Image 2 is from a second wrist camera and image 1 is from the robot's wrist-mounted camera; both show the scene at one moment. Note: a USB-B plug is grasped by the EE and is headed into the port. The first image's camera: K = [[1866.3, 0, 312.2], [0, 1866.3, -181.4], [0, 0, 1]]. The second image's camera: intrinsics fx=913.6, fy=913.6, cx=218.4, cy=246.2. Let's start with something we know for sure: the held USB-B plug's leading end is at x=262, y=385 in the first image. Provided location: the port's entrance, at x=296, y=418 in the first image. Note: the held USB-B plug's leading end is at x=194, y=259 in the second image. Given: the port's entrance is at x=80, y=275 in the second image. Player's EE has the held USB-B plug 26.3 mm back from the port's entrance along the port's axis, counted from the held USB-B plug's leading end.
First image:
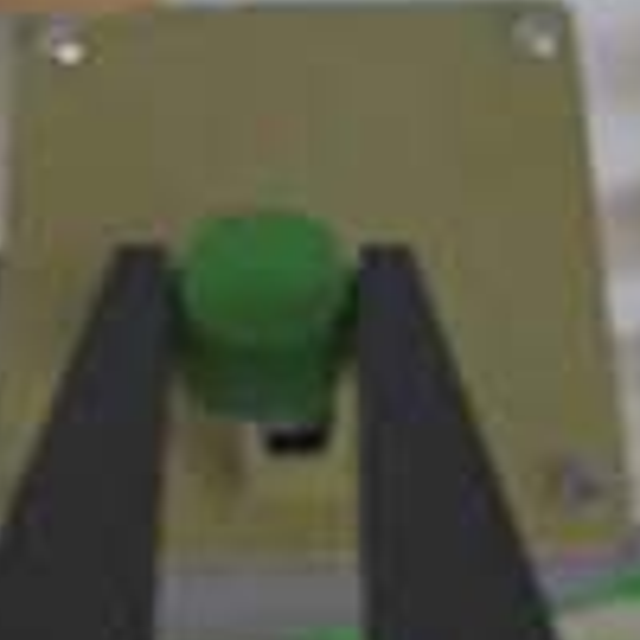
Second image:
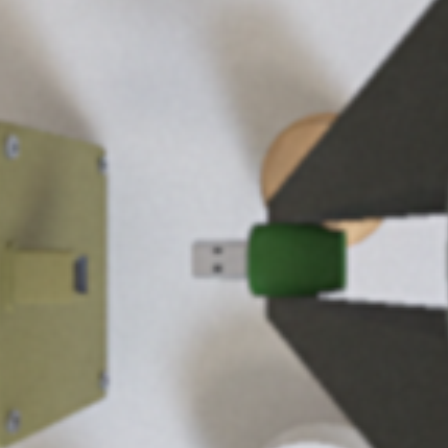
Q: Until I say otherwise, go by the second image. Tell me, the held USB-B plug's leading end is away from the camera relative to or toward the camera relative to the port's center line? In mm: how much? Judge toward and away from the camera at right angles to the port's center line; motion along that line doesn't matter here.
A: 3.8 mm toward
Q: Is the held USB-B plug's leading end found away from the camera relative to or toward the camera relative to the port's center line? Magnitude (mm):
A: 3.8 mm toward
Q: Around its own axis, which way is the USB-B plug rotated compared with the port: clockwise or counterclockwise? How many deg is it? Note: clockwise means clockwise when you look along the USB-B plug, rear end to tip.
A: 2 degrees clockwise
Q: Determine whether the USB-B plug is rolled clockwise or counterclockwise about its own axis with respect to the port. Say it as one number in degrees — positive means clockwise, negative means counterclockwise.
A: +2
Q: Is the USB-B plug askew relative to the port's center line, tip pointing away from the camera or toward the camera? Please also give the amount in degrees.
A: 0 degrees
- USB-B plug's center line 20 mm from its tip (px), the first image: x=263, y=318
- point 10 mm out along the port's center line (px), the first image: x=297, y=391
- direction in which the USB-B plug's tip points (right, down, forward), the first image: [-0.03, 0.53, 0.85]
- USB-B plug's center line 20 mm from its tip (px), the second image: x=292, y=260
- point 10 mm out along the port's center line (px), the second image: x=124, y=275
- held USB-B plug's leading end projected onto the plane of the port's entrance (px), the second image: x=74, y=259
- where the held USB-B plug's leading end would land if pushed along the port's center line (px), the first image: x=261, y=455
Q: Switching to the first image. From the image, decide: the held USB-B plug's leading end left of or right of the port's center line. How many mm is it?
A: 3.5 mm left
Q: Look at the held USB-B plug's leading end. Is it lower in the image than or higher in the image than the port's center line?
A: lower
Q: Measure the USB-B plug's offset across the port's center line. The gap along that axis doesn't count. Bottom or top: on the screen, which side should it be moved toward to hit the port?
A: top
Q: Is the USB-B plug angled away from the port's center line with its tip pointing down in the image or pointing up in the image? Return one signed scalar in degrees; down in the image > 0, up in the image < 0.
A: 0
